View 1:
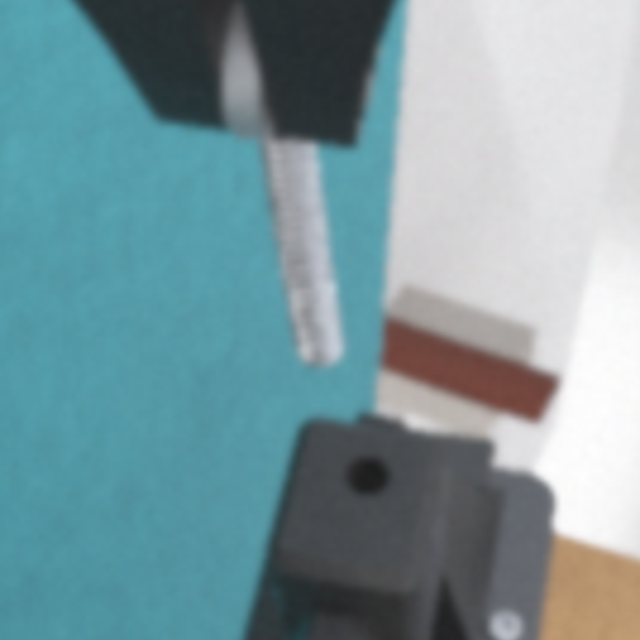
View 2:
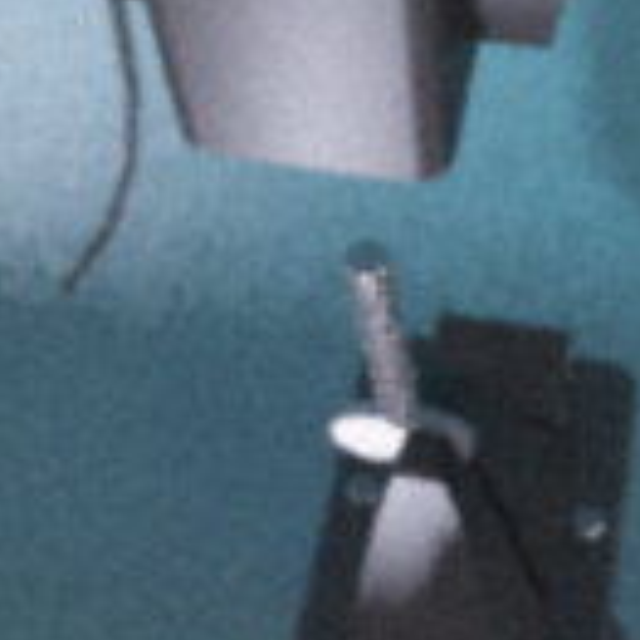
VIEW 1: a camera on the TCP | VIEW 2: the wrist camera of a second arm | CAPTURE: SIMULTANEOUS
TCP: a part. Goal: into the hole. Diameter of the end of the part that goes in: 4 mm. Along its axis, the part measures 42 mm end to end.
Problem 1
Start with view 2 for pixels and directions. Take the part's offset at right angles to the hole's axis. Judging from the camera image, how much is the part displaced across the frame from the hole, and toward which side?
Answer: 2.6 mm toward the right

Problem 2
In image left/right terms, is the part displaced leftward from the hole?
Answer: No

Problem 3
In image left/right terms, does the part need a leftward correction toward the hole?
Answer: Yes

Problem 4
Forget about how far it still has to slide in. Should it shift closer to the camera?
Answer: Yes

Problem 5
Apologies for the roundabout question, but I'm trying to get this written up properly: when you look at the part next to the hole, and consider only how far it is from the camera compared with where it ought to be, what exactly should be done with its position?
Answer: Move it closer to the camera
